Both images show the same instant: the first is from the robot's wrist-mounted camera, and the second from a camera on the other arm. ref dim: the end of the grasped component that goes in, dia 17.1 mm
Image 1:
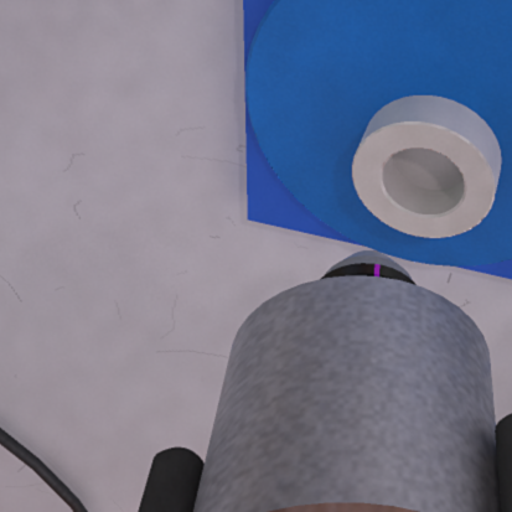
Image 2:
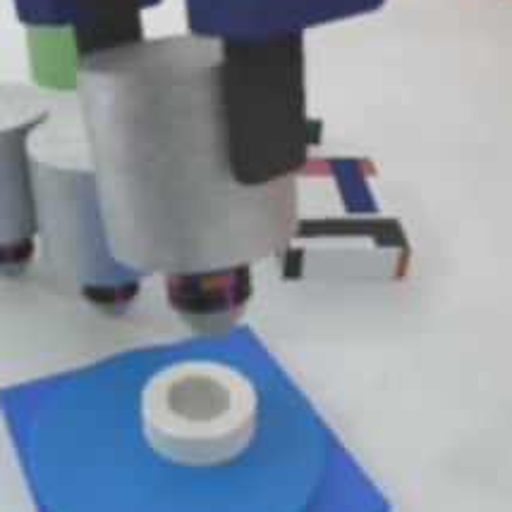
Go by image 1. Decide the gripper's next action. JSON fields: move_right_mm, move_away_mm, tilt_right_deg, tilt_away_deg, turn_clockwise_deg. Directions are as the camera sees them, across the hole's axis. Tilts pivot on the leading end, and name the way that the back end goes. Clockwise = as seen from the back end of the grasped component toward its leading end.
{"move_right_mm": 4.4, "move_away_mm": -2.1, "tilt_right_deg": -11, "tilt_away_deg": 4, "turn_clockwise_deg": 0}
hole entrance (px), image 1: [422, 183]
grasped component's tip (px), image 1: [369, 269]
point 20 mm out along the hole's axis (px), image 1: [402, 247]
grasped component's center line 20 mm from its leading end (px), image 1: [363, 350]
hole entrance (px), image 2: [199, 397]
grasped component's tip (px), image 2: [213, 328]
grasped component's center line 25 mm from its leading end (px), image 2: [202, 230]
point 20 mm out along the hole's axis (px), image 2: [199, 339]
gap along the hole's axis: 26.3 mm
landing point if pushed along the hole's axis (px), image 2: [211, 406]
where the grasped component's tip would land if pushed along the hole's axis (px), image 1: [400, 184]

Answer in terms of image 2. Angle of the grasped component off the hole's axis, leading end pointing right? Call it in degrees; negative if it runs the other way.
7

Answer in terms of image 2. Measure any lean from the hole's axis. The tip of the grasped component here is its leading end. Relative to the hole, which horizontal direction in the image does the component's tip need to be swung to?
Left
